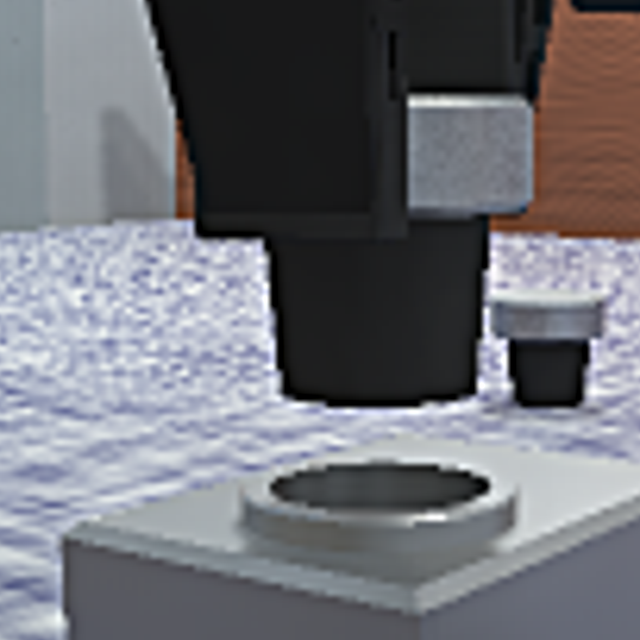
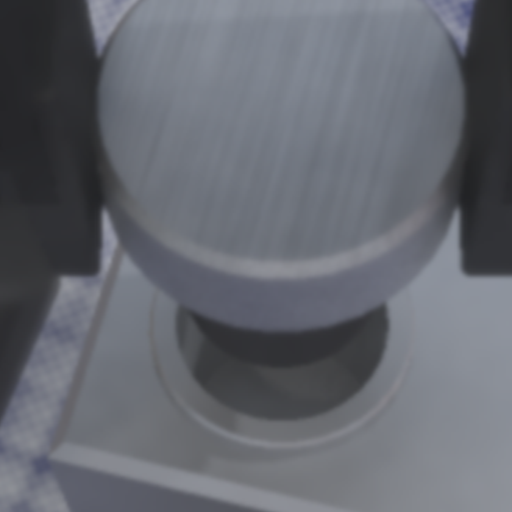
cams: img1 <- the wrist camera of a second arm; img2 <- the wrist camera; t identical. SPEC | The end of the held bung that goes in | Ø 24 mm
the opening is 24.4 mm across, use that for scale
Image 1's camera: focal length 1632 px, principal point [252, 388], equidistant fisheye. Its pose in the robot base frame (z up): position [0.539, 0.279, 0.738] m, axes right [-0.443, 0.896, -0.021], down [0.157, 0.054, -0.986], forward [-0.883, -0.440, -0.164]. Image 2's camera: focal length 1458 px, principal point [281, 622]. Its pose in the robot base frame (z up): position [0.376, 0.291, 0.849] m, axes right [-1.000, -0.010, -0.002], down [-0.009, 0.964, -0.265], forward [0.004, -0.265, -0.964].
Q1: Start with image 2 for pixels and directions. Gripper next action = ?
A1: It's lined up and straight, so slide it straight in.
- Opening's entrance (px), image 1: [379, 485]
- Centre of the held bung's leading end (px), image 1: [378, 391]
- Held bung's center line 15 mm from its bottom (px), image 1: [377, 252]
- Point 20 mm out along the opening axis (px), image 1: [378, 304]
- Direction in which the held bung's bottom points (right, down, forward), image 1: [0.02, 0.99, 0.16]
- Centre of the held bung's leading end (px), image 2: [281, 277]
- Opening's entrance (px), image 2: [282, 322]
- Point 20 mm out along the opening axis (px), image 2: [282, 231]
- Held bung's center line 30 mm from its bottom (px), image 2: [281, 108]
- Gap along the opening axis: 11 mm
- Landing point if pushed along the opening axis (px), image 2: [281, 322]
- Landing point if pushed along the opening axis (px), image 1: [379, 486]
